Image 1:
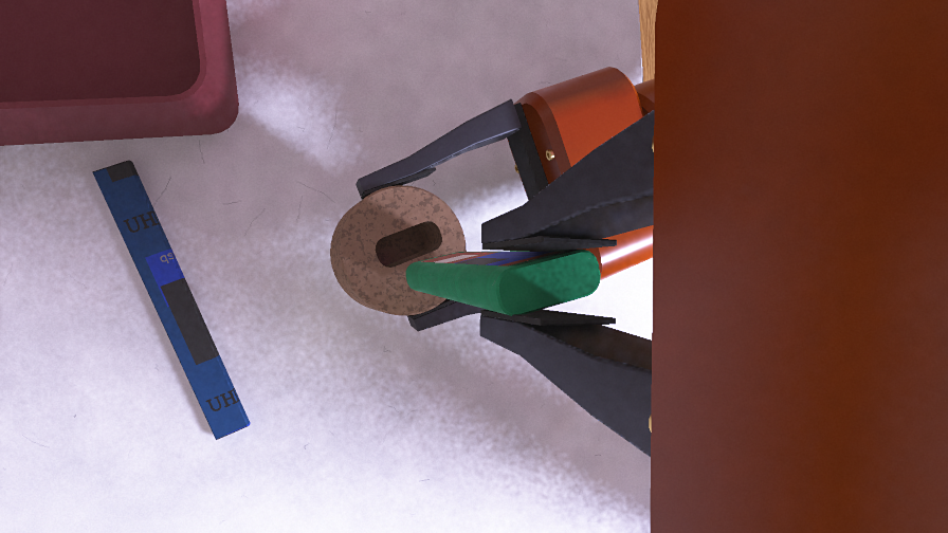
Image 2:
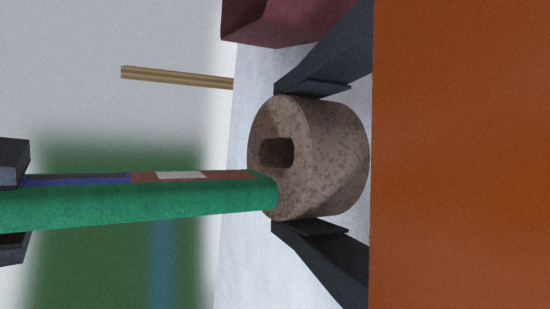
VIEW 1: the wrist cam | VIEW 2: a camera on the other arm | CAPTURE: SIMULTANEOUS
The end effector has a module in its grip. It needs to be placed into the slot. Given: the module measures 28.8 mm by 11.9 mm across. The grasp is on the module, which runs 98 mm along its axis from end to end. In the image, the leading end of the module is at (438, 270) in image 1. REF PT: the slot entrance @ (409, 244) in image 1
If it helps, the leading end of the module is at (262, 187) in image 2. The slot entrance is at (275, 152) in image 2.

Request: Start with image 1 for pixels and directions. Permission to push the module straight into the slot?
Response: Not yet. Tilt the module's rear end 3 degrees further from the camera, pivoting on its leading end. Turn it 8 degrees anticlockwise, as seen from its rear end. Shift the module 12.7 mm toward the top of the picture and 8.8 mm nearer to the camera. Then slide it straight in.

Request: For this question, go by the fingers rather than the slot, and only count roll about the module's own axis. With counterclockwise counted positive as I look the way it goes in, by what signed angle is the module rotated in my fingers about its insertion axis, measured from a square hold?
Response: 15°

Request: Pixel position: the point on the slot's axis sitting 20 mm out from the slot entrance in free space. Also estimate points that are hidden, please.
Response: (423, 241)

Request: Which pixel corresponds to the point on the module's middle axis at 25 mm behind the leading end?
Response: (457, 272)

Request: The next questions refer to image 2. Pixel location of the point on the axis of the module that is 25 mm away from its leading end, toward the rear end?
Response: (201, 191)

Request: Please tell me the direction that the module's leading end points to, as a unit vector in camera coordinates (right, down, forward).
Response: [0.89, 0.00, 0.45]

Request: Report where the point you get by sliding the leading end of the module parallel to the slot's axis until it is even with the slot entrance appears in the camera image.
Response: (280, 187)

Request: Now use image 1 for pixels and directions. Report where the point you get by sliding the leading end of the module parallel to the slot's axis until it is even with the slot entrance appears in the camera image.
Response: (432, 271)

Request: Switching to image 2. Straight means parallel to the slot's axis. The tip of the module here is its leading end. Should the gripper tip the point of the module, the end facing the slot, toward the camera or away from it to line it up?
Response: Away from it

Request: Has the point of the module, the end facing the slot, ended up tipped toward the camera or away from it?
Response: Toward the camera
